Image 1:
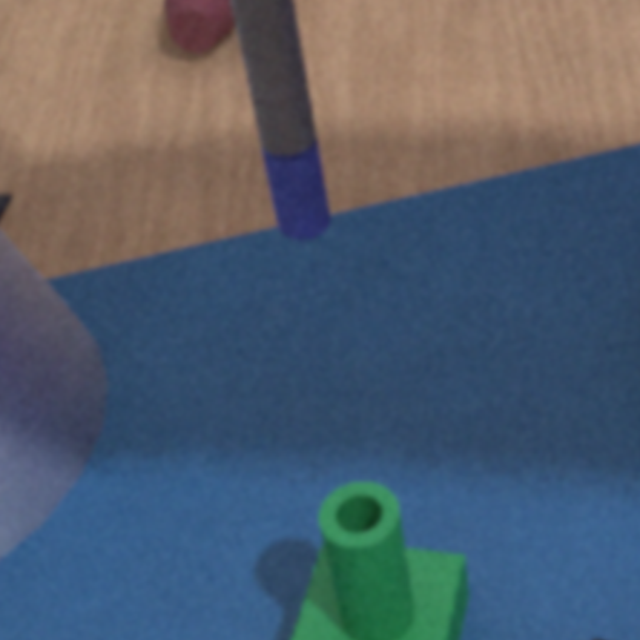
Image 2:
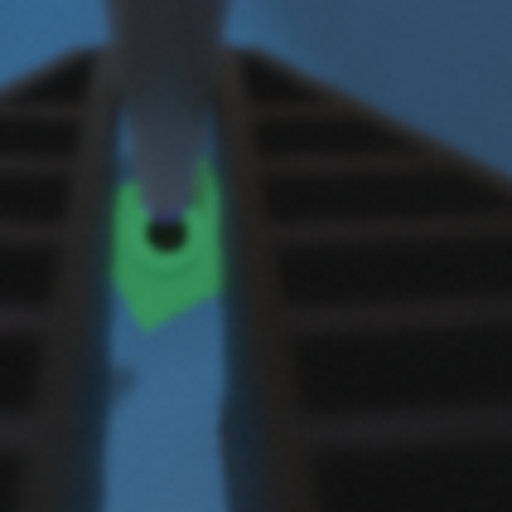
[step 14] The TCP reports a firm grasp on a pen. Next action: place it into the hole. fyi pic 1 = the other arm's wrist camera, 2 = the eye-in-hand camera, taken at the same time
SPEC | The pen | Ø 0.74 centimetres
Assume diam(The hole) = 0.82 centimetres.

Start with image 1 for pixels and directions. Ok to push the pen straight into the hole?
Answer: Yes. It's lined up and straight, so slide it straight in.
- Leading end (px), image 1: [305, 227]
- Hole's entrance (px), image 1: [359, 513]
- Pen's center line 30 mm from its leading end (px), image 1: [269, 36]
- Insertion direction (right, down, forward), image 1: [0.05, 0.73, 0.68]
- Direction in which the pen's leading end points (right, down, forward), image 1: [0.05, 0.73, 0.68]
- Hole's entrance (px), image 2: [166, 232]
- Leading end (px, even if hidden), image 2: [166, 196]
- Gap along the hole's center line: 64.1 mm
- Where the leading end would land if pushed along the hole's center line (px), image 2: [167, 232]
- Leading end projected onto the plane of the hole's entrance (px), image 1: [359, 513]
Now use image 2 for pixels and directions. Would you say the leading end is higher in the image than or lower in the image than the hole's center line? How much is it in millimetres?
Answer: 0.0 mm
